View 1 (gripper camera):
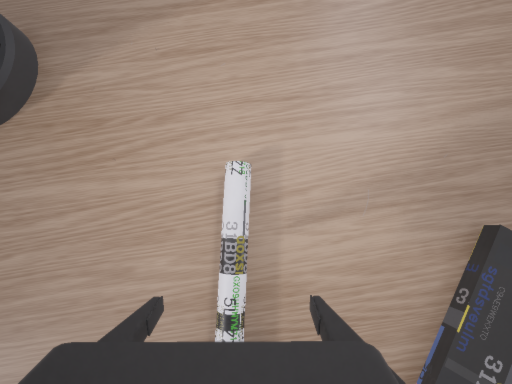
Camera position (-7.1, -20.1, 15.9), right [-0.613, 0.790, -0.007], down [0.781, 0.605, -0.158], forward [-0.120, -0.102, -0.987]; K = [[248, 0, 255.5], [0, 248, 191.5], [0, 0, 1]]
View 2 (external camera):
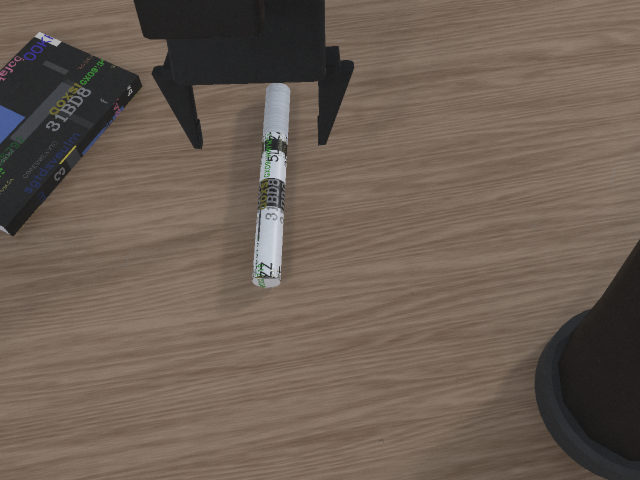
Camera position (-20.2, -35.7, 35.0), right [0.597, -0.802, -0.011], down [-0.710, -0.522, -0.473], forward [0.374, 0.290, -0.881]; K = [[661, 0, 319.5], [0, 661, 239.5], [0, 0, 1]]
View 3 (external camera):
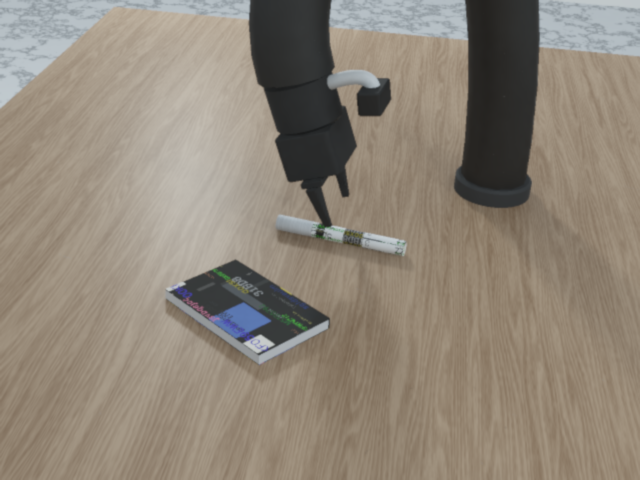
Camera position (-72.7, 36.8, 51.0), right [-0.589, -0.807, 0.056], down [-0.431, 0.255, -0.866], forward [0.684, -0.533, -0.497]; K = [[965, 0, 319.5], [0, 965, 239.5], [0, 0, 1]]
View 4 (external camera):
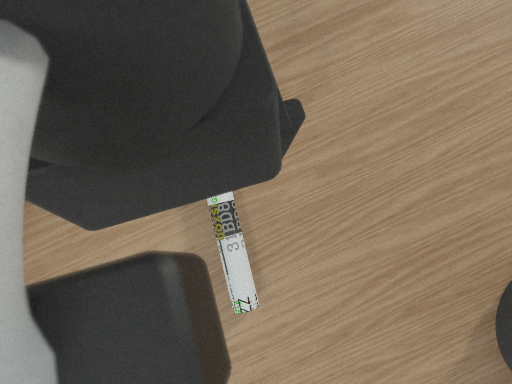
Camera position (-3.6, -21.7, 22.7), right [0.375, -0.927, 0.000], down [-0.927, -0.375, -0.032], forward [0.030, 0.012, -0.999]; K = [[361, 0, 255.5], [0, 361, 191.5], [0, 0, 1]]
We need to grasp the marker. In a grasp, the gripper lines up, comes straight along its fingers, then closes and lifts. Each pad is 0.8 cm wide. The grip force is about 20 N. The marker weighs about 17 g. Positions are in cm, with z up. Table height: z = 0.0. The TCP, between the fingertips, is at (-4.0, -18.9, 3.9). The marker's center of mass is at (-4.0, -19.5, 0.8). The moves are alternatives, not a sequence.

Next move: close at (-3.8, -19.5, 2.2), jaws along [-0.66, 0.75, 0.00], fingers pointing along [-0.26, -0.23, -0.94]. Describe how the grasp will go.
The fingers miss it, and close on air.

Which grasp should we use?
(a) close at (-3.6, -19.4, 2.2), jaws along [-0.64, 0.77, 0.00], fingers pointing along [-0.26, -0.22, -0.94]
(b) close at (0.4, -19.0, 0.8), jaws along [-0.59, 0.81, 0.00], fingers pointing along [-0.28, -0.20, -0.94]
(b)

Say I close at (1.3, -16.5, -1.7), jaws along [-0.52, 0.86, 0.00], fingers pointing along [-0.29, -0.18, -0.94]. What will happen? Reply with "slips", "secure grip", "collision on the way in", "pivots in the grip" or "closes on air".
collision on the way in
